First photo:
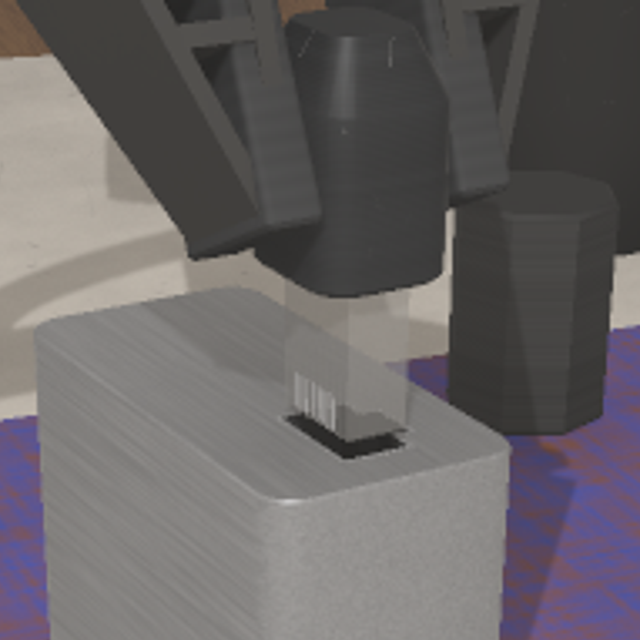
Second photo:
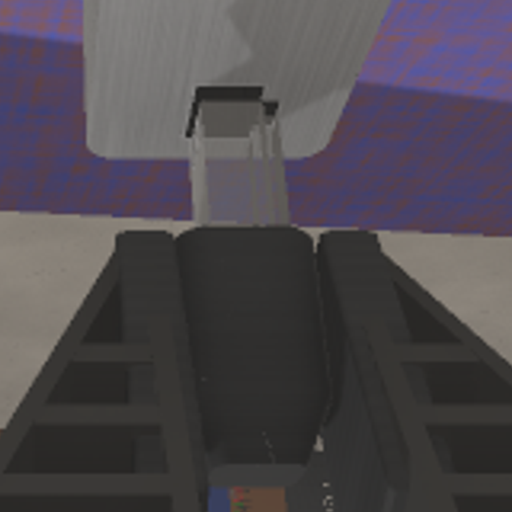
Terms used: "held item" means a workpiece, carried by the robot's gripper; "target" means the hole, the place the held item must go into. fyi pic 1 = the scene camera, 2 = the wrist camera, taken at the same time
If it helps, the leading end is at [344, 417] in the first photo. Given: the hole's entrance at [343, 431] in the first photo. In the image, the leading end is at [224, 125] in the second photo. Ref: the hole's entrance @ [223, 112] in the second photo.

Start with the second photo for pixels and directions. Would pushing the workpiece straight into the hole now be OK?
Yes. It's lined up and straight, so slide it straight in.
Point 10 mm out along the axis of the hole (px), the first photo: [345, 333]
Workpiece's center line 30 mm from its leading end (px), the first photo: [350, 105]
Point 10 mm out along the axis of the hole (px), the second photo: [230, 196]
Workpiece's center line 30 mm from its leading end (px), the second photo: [248, 398]
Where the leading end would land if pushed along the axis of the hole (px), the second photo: [223, 112]
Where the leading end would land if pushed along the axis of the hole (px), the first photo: [343, 431]
